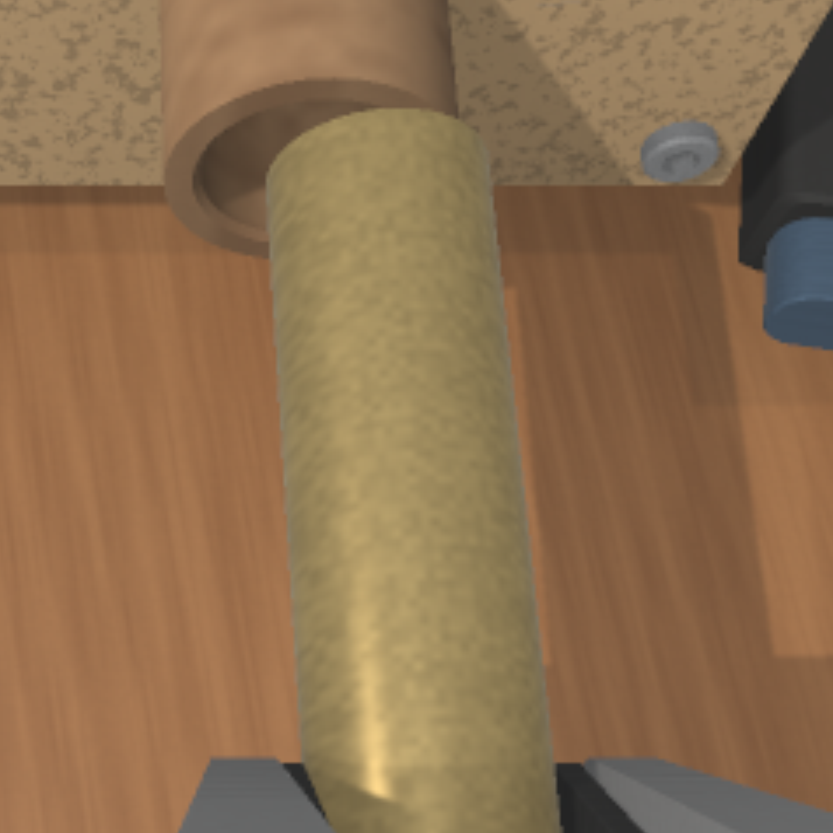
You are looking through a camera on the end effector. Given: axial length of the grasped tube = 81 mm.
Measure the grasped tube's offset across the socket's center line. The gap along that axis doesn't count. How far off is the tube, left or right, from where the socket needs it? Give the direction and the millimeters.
4.1 mm right
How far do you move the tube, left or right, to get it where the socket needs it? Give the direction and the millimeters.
4.1 mm left
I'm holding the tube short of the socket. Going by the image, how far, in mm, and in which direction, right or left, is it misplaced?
4.1 mm, right
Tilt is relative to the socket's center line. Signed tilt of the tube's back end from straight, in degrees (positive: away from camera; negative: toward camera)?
+2°
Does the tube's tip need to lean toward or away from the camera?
It needs to lean away from the camera.
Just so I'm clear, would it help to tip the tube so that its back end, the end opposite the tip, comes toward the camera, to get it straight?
Yes
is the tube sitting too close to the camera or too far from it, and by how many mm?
too close to the camera, 1.2 mm
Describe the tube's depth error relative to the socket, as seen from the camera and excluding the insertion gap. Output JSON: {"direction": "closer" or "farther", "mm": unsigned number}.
{"direction": "closer", "mm": 1.2}
